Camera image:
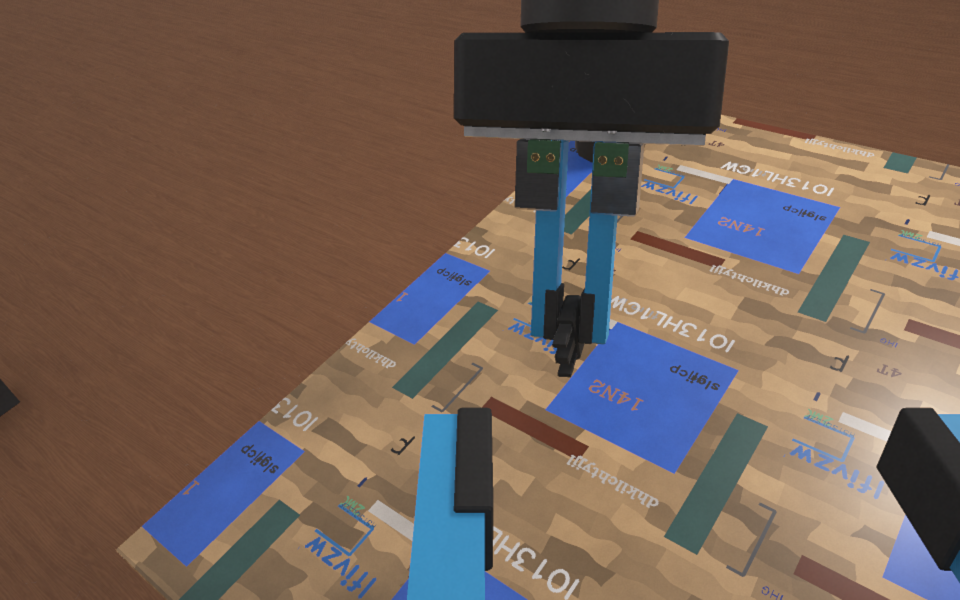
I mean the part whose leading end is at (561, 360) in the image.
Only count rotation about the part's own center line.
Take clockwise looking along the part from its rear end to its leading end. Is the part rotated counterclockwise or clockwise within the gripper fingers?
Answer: clockwise

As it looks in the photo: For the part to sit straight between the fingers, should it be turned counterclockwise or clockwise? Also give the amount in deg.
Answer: clockwise, 7 degrees
